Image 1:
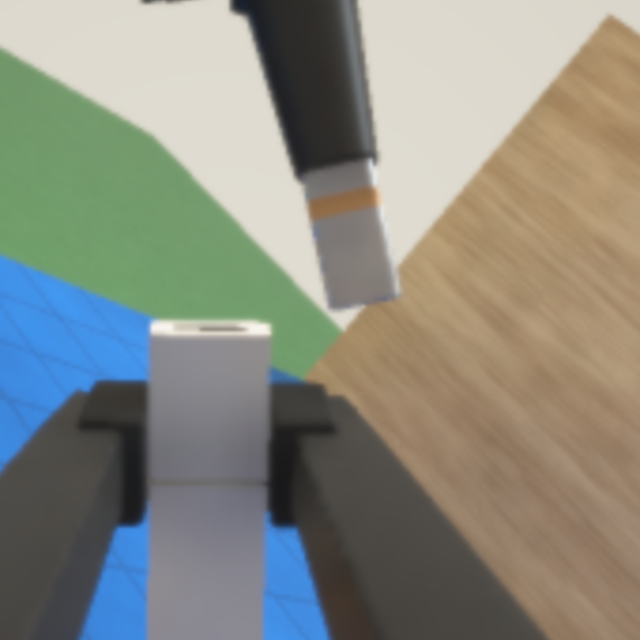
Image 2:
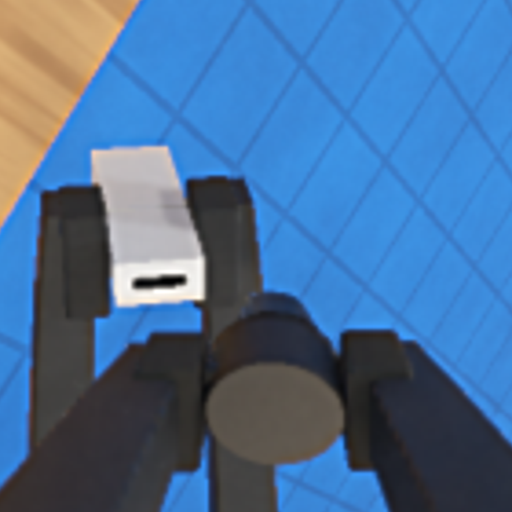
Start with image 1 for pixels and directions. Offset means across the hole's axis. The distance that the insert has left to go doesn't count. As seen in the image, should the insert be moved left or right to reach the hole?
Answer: Left
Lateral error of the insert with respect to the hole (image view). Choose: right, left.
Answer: Right
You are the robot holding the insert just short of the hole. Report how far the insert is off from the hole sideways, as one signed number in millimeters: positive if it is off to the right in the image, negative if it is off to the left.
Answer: +17 mm
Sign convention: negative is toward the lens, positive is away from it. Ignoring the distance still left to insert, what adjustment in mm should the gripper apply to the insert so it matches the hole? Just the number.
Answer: 2
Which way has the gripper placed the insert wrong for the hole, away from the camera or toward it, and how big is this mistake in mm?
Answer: Toward the camera, 2 mm.
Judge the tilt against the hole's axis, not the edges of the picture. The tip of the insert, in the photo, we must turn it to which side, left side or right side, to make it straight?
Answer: left
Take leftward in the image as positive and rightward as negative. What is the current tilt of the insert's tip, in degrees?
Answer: -13°
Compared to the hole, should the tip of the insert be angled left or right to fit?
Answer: Left.
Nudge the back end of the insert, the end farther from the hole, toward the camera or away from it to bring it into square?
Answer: Toward the camera
